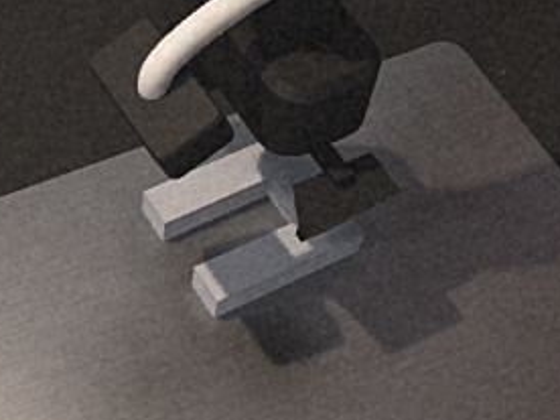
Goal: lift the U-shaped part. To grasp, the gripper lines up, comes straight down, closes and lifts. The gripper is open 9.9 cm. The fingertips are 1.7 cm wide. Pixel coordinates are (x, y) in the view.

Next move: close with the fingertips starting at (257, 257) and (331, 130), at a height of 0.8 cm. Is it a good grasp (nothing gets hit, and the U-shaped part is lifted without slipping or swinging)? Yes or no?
No
